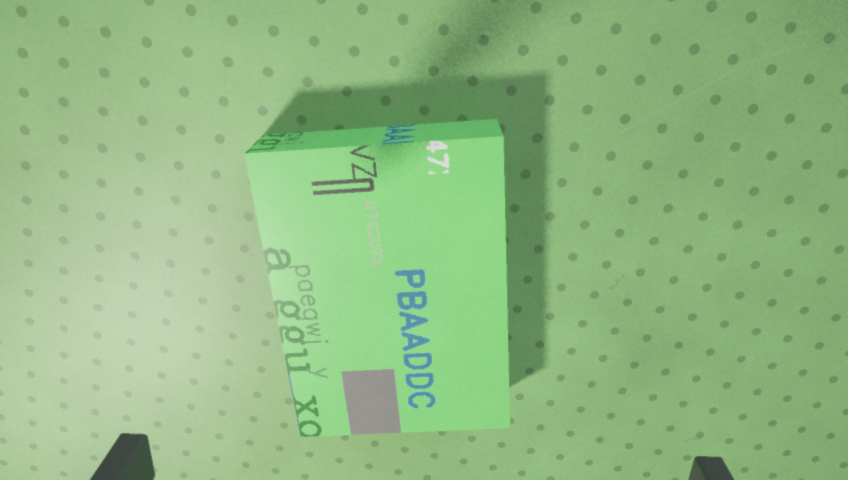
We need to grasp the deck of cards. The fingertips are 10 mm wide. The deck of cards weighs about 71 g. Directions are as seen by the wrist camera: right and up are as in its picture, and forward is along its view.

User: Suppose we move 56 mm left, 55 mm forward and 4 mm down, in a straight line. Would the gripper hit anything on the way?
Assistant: No.

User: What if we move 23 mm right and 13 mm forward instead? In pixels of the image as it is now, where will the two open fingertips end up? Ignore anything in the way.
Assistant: [300, 431] and [778, 450]
